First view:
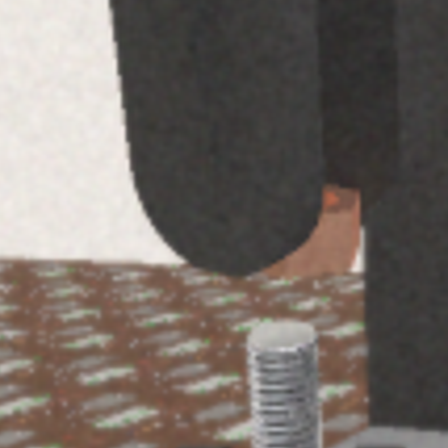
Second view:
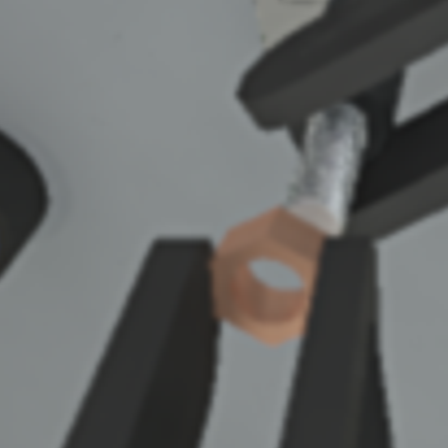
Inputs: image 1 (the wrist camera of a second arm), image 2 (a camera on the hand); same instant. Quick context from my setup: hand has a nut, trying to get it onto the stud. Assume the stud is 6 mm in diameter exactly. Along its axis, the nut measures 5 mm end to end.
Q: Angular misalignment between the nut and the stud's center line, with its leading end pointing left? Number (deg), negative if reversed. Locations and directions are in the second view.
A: -3.8

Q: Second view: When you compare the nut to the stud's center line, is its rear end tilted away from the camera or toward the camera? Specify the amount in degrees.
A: Away, 1.2°

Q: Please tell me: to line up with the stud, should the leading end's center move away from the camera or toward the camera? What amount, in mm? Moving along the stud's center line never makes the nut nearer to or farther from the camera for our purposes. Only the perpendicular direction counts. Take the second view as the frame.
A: Away, 0.5 mm
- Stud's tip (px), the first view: (282, 334)
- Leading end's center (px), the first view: (297, 259)
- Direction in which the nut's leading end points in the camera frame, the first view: [-0.03, 0.98, 0.21]
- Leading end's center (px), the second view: (283, 258)
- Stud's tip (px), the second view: (309, 228)
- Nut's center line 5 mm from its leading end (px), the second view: (268, 291)
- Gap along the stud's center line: 6.4 mm
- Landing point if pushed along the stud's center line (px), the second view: (295, 219)
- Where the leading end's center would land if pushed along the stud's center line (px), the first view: (300, 330)

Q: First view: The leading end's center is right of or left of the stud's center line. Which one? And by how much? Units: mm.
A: Right, 1.5 mm

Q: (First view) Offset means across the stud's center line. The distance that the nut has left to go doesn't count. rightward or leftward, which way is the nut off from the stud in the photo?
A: rightward

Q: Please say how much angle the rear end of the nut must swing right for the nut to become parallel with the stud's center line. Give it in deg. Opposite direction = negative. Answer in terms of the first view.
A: -2.5
